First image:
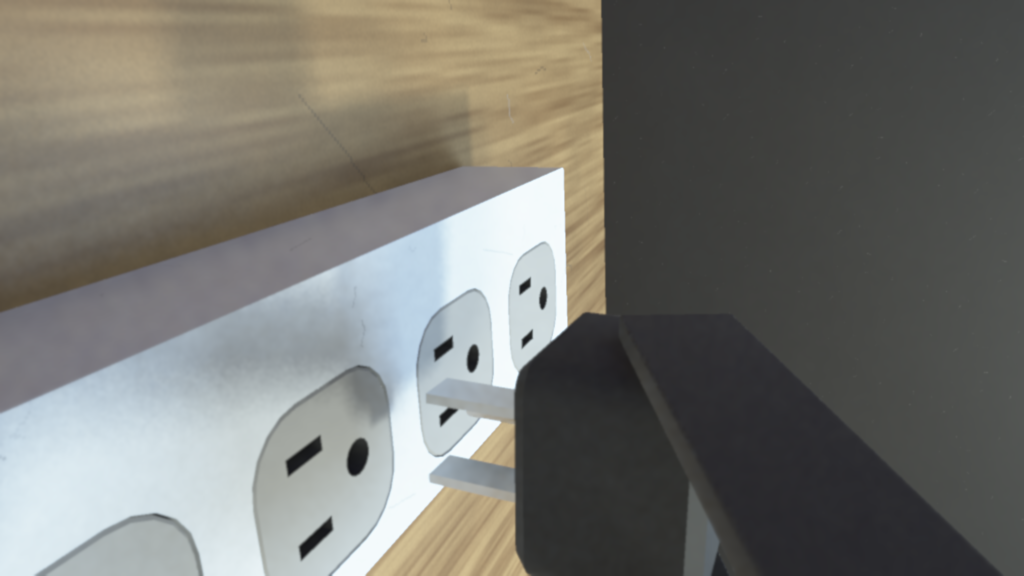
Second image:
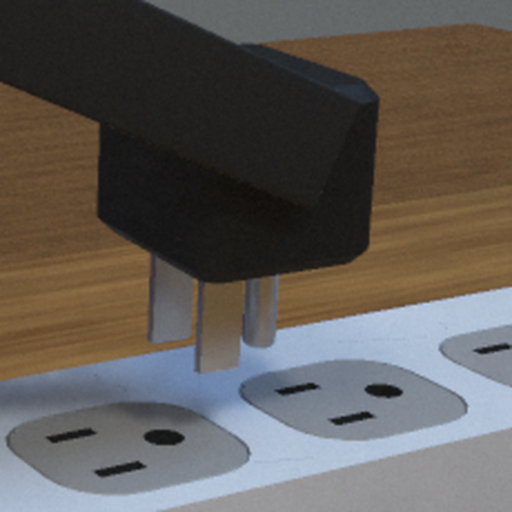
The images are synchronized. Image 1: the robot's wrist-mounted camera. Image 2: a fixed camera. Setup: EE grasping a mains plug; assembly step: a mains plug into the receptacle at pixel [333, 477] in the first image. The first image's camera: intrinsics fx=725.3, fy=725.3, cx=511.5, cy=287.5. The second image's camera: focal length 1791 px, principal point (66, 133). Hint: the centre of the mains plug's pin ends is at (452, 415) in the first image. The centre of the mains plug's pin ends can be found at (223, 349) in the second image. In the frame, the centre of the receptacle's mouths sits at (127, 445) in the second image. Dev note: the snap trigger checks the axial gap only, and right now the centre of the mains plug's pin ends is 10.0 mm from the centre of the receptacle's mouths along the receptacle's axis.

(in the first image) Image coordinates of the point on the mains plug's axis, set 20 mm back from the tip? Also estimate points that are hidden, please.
(575, 438)
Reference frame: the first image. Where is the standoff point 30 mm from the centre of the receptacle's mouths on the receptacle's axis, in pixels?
(533, 520)
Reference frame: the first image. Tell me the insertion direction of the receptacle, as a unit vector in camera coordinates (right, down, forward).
[-0.92, -0.08, 0.38]
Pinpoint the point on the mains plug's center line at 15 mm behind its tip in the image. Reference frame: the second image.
(228, 248)
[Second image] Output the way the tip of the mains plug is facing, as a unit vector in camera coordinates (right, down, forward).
[-0.03, 0.97, 0.25]
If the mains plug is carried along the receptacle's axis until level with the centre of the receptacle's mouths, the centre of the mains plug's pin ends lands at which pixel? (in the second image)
(220, 416)
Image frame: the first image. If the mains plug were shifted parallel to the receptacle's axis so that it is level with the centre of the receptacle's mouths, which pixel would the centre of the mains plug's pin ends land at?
(397, 406)
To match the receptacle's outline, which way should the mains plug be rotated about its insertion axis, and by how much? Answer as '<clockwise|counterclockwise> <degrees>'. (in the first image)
counterclockwise 2
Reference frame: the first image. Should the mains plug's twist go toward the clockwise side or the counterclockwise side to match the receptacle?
counterclockwise
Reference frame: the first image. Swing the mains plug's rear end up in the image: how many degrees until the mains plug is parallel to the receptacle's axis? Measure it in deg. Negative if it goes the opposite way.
1
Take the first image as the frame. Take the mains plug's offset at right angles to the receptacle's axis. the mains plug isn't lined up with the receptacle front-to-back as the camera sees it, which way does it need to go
forward, toward the camera
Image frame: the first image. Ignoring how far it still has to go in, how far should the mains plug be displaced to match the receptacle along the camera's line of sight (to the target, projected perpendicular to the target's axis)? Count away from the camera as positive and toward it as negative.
-12.9 mm
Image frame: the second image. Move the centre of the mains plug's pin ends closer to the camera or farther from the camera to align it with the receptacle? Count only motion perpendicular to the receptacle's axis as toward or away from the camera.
closer
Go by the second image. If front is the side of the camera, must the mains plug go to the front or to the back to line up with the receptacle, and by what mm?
To the front, 12.0 mm.
